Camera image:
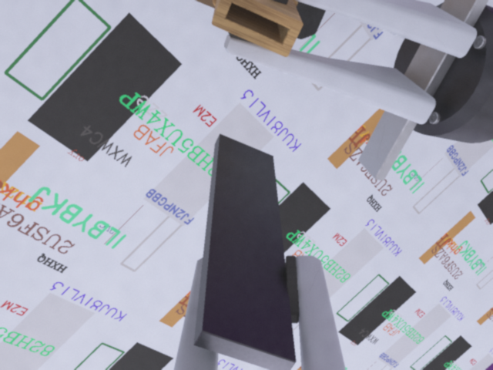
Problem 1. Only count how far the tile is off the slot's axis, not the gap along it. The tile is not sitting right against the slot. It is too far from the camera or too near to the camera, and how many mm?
Too far from the camera, by 35.7 mm.
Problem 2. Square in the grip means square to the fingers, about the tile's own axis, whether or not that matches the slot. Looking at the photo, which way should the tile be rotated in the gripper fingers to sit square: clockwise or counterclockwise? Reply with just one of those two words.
counterclockwise
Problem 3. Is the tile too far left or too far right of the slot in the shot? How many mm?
Left, 5.9 mm
